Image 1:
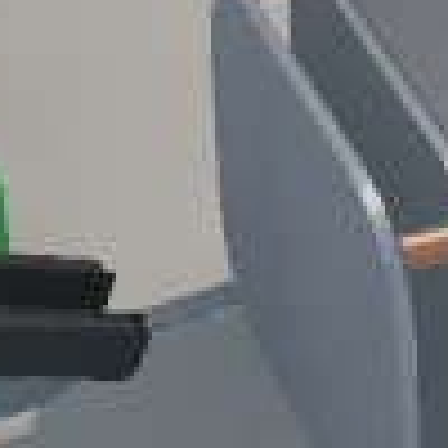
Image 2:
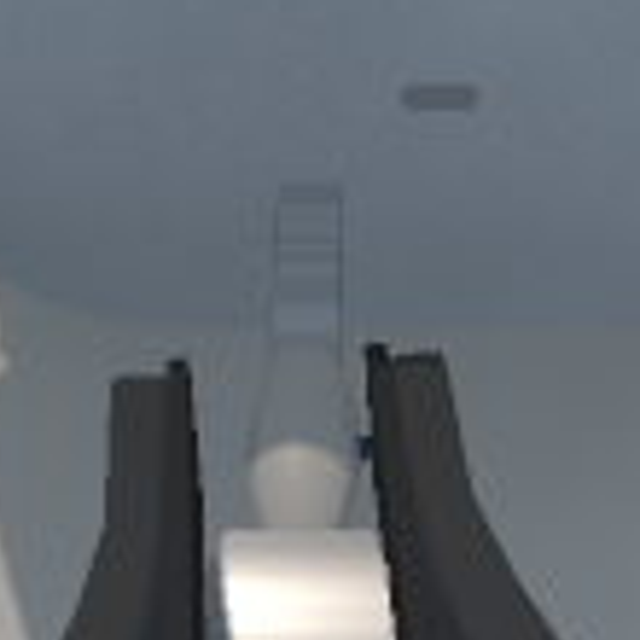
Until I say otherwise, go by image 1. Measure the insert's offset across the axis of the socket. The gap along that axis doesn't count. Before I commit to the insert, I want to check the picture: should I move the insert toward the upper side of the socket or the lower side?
Move it toward the lower side in the picture.
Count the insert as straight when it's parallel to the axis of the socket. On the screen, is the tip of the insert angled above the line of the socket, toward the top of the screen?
Yes
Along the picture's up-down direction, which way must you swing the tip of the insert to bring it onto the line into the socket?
Downward
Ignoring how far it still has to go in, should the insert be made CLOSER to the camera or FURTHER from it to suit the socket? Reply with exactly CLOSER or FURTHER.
CLOSER
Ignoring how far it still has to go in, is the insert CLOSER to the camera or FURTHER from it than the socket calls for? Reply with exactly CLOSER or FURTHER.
FURTHER
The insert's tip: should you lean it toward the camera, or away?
away
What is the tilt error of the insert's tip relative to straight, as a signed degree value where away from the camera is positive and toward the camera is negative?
-3°
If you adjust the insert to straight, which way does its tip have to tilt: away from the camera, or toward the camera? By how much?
Away from the camera, 3 degrees
